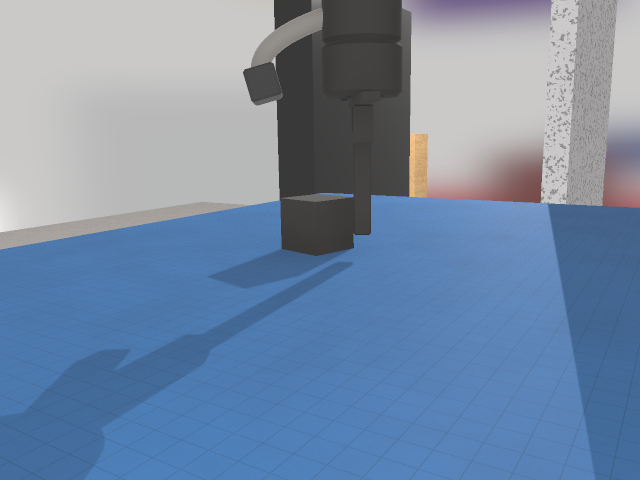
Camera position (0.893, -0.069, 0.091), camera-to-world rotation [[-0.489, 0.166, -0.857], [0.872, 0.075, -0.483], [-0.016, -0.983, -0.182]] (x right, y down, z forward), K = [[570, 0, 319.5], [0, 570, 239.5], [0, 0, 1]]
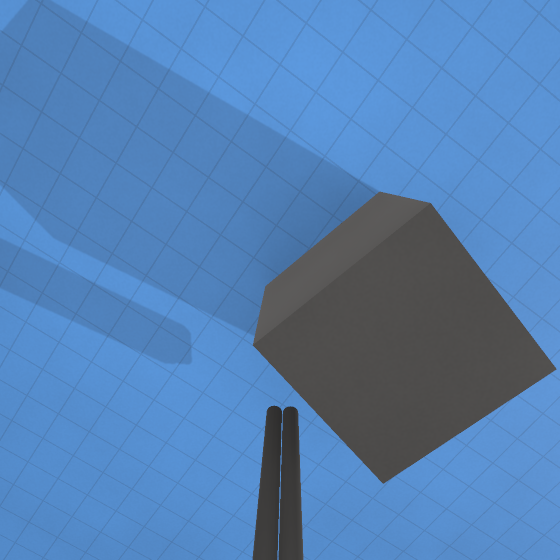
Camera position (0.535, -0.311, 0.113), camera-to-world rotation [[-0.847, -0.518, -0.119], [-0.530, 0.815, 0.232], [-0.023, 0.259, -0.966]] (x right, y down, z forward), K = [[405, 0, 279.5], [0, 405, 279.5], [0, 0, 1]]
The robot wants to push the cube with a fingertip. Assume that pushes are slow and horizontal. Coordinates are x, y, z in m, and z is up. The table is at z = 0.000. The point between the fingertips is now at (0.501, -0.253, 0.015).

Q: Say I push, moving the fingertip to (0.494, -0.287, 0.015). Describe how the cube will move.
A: It slides, and turns counterclockwise by about 10° (seen from above).

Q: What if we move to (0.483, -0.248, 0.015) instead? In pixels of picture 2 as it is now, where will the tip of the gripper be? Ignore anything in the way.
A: (324, 465)

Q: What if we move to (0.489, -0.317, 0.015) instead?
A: (461, 254)
